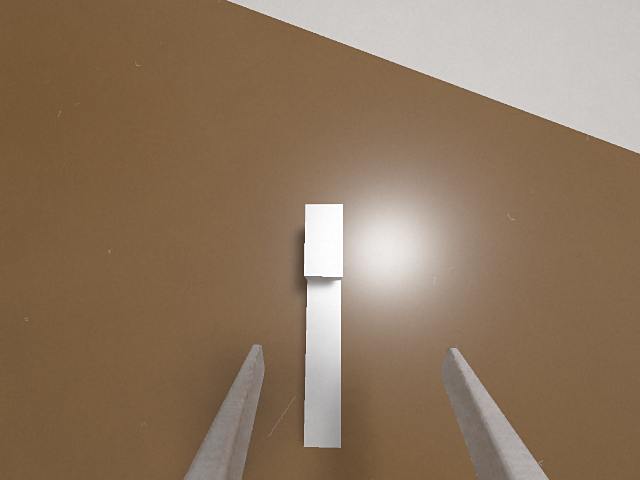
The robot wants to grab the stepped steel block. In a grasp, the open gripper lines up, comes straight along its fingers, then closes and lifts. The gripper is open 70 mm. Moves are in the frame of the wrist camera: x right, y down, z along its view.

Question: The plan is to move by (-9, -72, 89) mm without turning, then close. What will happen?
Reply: The fingers miss it, and close on air.

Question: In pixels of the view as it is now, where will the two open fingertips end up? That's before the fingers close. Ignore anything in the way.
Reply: (274, 201) and (378, 202)
